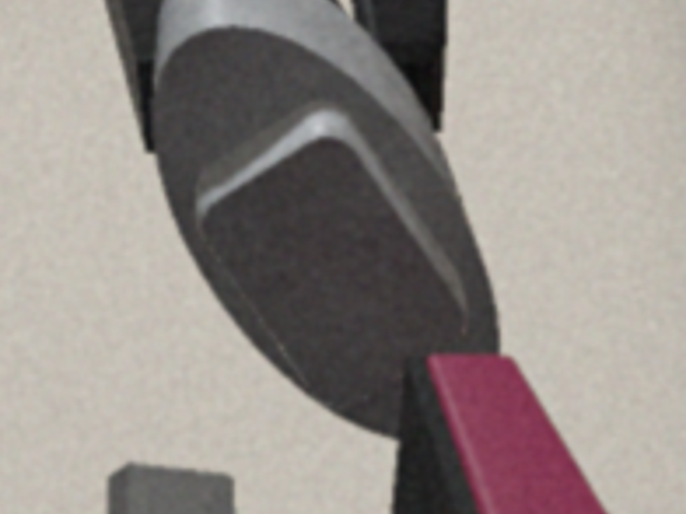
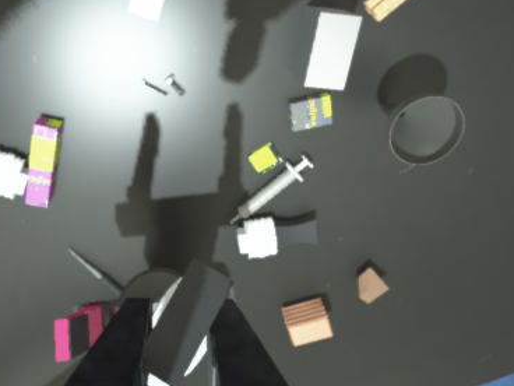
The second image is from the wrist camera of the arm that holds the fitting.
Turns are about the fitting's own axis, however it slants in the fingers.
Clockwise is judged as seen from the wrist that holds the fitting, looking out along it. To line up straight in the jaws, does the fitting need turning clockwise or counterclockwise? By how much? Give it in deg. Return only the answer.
counterclockwise, 30°
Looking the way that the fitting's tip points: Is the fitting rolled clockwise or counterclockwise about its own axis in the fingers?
clockwise
